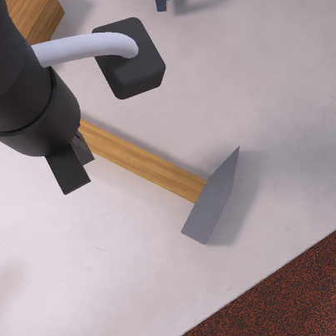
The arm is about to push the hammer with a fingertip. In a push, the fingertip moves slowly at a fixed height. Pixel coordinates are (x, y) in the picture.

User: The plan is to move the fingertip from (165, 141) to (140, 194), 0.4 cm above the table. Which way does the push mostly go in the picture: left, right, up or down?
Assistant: down

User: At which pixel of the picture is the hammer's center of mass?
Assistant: (202, 196)

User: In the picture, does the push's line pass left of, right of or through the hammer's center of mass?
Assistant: Left of it

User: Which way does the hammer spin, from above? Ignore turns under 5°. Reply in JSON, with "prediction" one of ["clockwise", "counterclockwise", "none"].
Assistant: {"prediction": "counterclockwise"}
